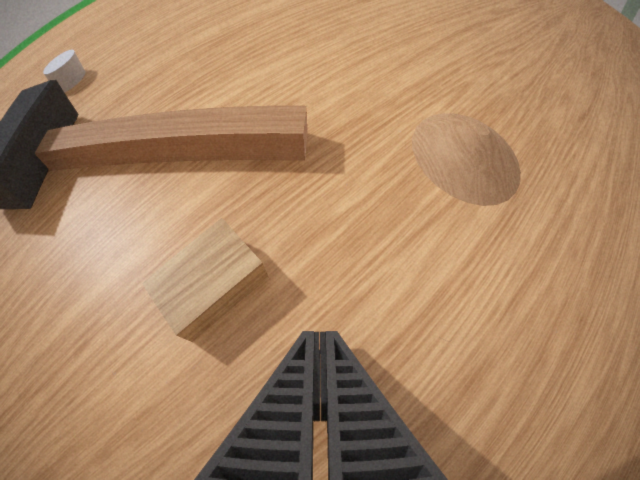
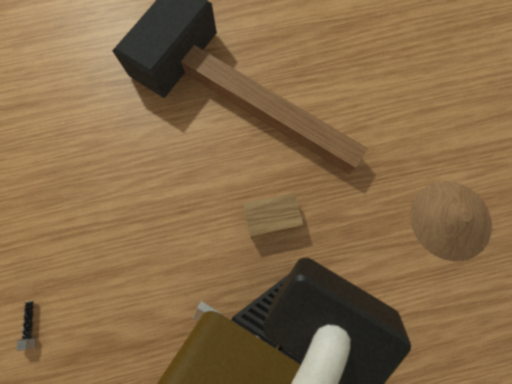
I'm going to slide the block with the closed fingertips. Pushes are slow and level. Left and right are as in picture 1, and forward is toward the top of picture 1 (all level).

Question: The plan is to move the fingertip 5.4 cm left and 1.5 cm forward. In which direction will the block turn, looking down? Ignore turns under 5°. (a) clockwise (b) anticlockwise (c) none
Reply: a

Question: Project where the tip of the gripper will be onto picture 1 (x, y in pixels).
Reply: (199, 303)

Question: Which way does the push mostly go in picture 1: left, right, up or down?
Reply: left

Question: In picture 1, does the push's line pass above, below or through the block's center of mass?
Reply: Below it

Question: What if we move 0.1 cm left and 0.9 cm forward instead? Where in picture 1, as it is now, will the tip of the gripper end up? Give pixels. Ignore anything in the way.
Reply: (317, 319)
